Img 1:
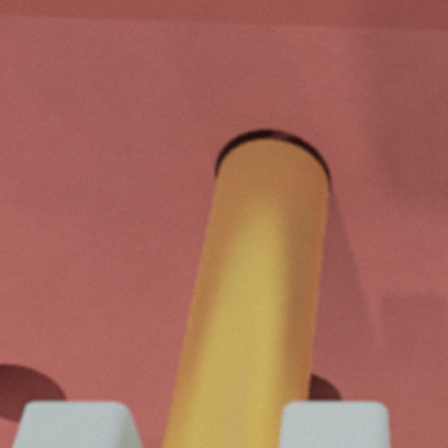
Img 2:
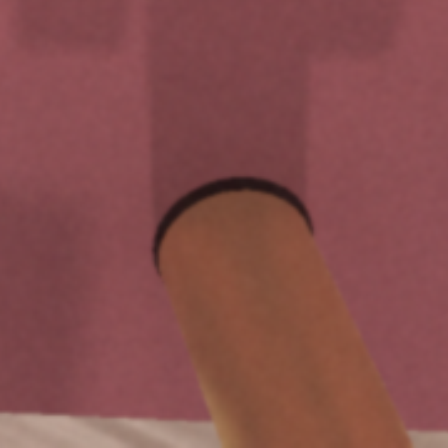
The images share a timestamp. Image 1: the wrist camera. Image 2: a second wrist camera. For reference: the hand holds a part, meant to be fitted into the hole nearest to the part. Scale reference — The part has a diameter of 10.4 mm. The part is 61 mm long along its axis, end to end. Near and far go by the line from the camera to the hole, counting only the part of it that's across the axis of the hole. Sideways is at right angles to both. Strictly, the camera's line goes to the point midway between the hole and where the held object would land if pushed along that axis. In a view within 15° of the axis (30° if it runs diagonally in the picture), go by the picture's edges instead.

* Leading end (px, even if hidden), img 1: [274, 179]
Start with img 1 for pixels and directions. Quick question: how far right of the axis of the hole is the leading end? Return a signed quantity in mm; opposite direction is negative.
0
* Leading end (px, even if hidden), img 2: [231, 244]
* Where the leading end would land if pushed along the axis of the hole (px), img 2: [230, 243]
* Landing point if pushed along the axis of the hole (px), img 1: [274, 178]
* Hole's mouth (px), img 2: [232, 243]
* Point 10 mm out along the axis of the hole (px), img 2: [272, 339]
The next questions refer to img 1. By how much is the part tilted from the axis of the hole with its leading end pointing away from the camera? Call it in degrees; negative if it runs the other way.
0
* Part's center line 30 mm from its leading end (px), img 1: [237, 420]
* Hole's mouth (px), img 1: [273, 178]
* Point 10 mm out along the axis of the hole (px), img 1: [262, 247]
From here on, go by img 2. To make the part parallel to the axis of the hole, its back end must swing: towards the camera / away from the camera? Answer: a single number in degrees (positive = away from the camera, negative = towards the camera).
0
